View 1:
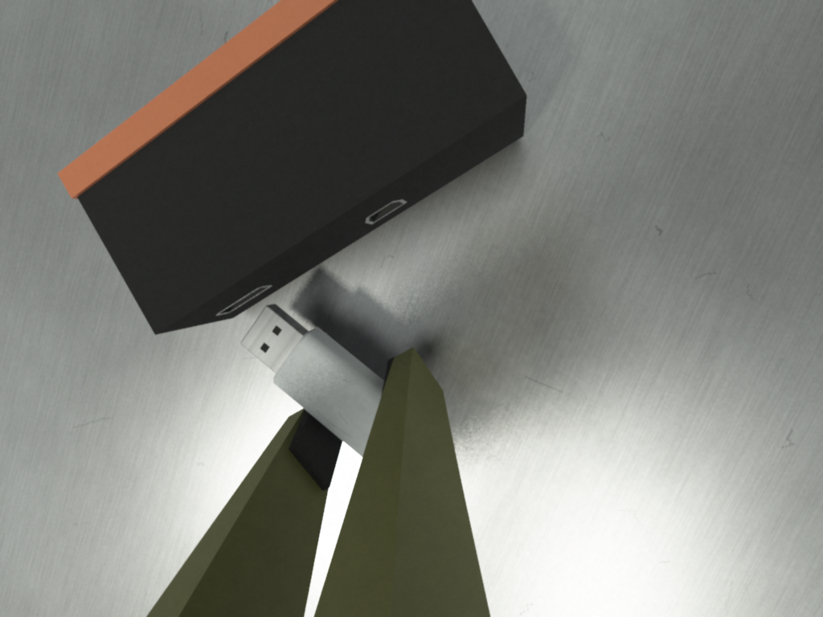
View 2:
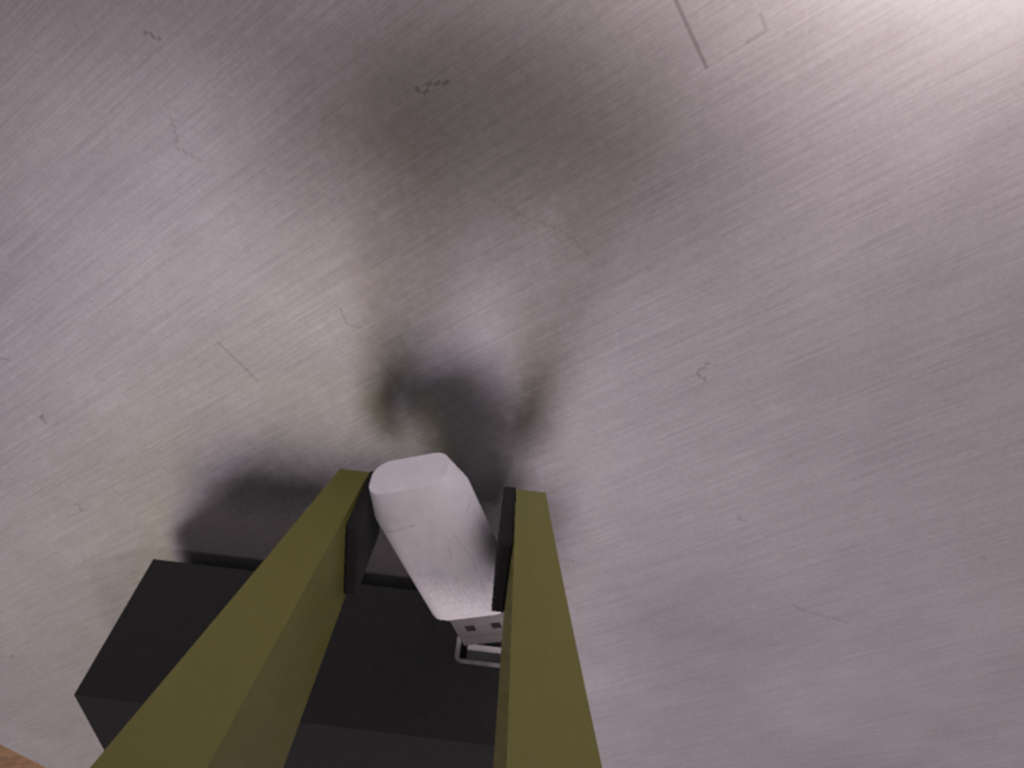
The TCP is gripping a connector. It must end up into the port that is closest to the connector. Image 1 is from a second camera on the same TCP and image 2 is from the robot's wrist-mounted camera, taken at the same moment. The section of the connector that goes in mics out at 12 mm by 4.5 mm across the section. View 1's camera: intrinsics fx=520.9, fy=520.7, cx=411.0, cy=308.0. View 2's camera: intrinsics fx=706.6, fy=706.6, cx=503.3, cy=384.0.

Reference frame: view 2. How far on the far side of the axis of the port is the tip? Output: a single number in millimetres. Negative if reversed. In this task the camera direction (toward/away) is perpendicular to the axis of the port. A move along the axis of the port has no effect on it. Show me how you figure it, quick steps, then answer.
View 2: tip at (493, 633), port at (490, 651)
View 1: tip at (257, 323), port at (244, 300)
Let g be the gap along the axis, d the offset away from view 2's camera, and s the offset to the right in view 2
s ≈ 0.0 mm
In view 2 it looks 3.4 mm out along the axis: 0.52 g + 0.85 d = 3.4
In view 1 it looks 6.3 mm out along the axis: 0.98 g + 0.16 d + 0.08 s = 6.3
Solving: g = 6.4 mm, d = 0.1 mm
=> +0.1
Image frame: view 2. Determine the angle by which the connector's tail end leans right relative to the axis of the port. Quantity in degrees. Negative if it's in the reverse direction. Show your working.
Tip at (493, 633)
30 mm back along its center line: (442, 536)
If it were straight, that would be at (507, 535)
The difference has a component of 64.3 px left
At about 5.67 px/mm, that's 64.3 / 5.67 = 11.3 mm
Its tail end leans asin(11.3 / 30) = 22° that way, so its tip points right
=> -22
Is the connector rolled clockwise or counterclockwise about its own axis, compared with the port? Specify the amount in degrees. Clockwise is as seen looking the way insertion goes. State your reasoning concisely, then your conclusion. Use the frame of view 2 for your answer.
Across its tip, its midline runs from (465, 636) to (521, 630)
Matched to the port, that would run from (465, 636) to (521, 630)
So it's rolled about 0°
=> 0 degrees
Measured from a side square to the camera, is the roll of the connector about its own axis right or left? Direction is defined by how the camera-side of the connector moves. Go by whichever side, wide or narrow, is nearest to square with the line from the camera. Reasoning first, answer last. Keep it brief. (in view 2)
Across its tip, its midline runs from (465, 636) to (521, 630)
Square to the camera, that would run from (466, 648) to (518, 617)
So it's rolled about 29° left
=> left
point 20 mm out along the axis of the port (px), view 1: (285, 371)
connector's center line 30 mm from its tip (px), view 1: (352, 401)
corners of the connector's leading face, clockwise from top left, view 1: (266, 304), (275, 303), (248, 340), (239, 343)
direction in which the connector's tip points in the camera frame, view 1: [-0.78, -0.62, 0.10]
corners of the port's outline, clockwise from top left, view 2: (461, 636), (521, 643), (520, 666), (458, 658)
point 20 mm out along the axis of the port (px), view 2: (498, 592)
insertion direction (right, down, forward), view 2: [-0.09, 0.79, 0.61]
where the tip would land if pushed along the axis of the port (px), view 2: (490, 651)
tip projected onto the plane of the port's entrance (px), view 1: (244, 300)
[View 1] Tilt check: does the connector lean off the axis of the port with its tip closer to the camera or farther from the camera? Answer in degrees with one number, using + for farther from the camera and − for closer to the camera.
+11
